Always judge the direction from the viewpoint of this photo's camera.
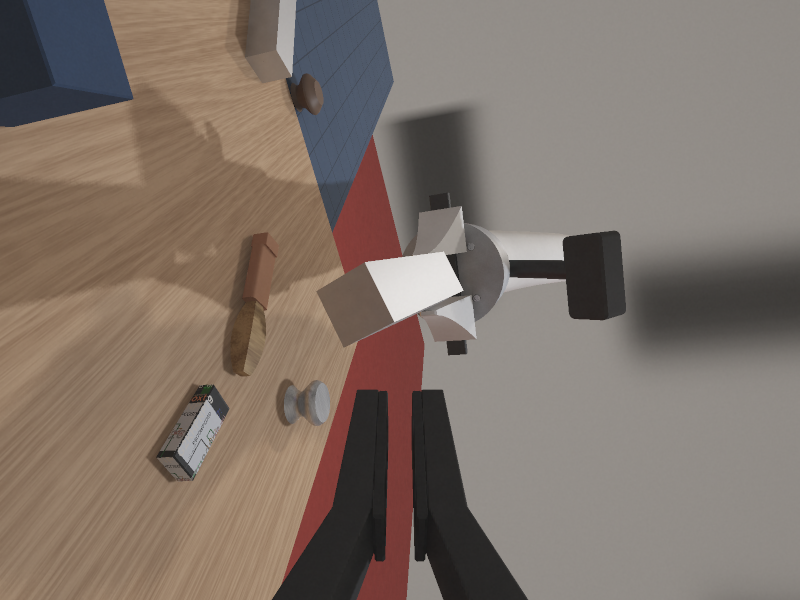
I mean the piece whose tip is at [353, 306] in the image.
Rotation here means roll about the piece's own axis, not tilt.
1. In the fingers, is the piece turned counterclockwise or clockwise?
Counterclockwise
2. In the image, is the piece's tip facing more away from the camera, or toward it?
Toward
